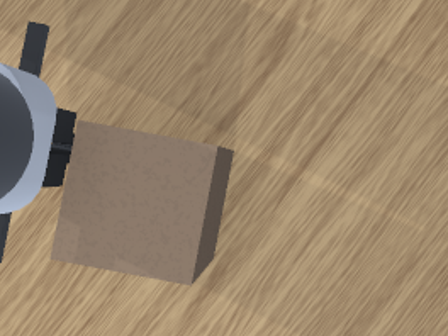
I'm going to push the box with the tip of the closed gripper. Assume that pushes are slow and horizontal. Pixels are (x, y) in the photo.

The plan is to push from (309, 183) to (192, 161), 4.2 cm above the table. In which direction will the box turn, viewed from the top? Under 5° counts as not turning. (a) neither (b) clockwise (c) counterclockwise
c
